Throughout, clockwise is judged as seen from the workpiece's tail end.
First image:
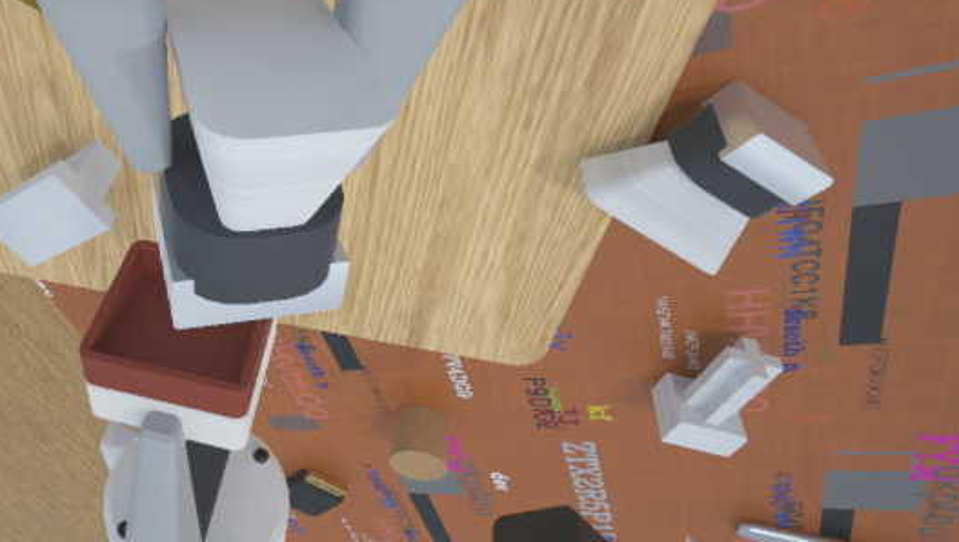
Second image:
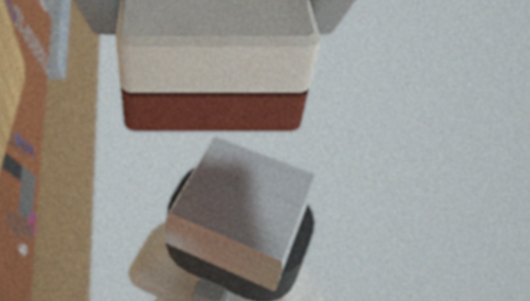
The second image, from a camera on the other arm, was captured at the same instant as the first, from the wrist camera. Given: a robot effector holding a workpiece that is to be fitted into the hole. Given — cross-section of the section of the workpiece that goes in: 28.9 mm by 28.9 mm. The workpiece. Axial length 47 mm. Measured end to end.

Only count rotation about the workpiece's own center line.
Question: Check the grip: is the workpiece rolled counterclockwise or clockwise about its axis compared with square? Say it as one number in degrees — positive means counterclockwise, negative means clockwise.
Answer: 9
